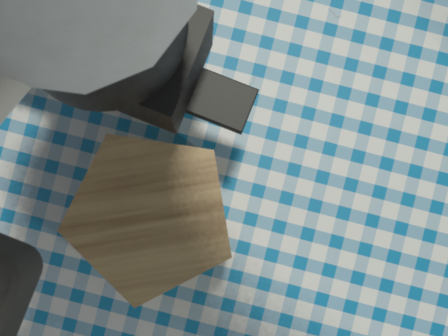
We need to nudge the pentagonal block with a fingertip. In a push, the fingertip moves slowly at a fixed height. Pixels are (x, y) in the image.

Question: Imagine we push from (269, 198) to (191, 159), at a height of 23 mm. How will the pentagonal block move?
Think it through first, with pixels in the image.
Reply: In the image, it goes mostly left.
The center of mass is at (152, 216).
The push's line passes above the center of mass.
Pushing left, above the center of mass, turns it counterclockwise.
Answer: It slides, and turns counterclockwise by about 30° (seen from above).
